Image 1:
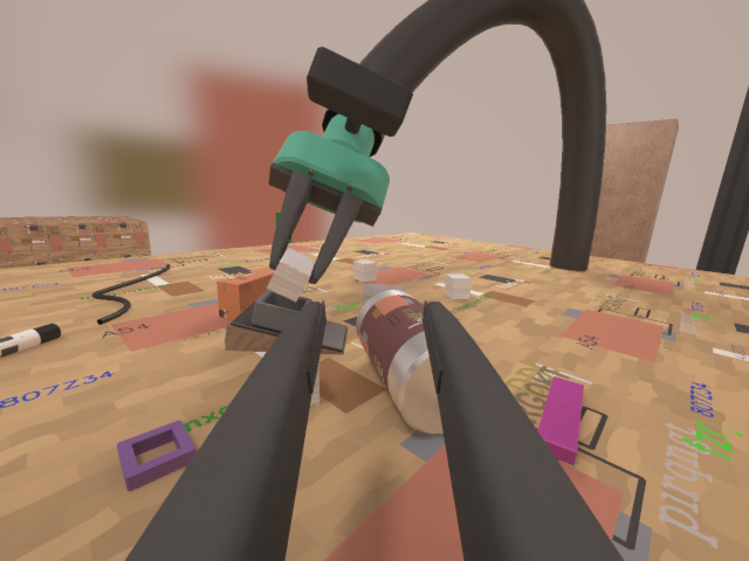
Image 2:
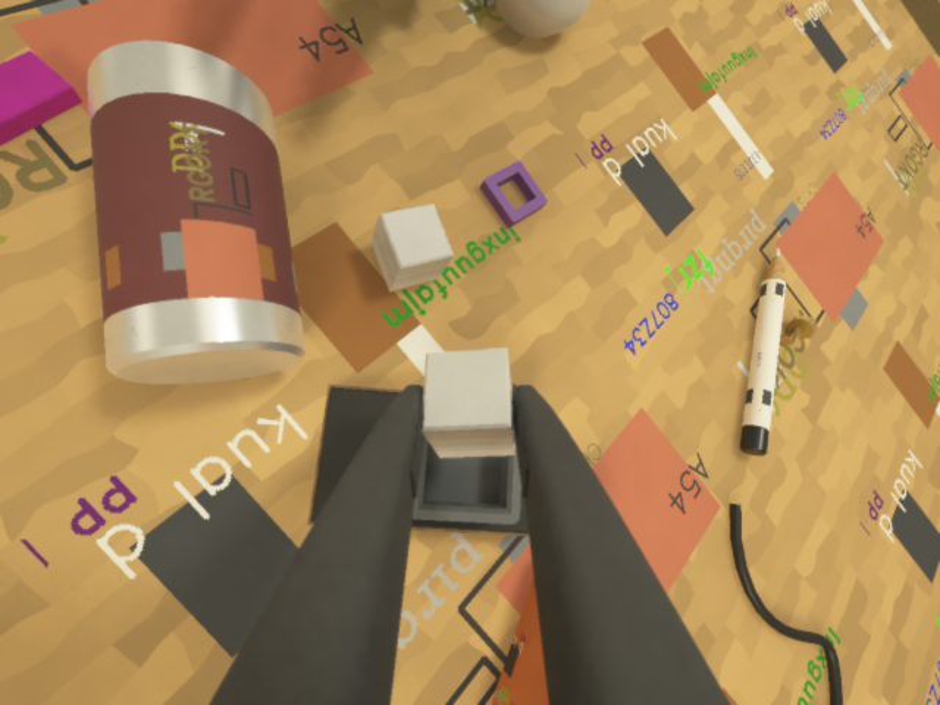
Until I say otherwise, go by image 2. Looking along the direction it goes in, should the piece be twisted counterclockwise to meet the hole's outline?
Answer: No.
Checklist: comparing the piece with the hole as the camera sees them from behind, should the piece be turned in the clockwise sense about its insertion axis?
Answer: Yes
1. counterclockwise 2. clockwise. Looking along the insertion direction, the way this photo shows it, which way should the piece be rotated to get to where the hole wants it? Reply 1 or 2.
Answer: 2
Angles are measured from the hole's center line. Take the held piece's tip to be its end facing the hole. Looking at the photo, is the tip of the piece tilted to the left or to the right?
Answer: To the right.
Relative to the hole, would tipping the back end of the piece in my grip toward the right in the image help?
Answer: Yes
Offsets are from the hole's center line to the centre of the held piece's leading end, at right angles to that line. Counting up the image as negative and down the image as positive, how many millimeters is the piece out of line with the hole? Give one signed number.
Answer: -13.4 mm
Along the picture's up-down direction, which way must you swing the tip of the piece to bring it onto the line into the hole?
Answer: Upward
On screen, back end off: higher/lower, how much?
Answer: Higher, 16°
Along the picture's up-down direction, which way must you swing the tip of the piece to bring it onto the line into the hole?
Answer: Upward
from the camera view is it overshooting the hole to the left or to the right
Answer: to the right
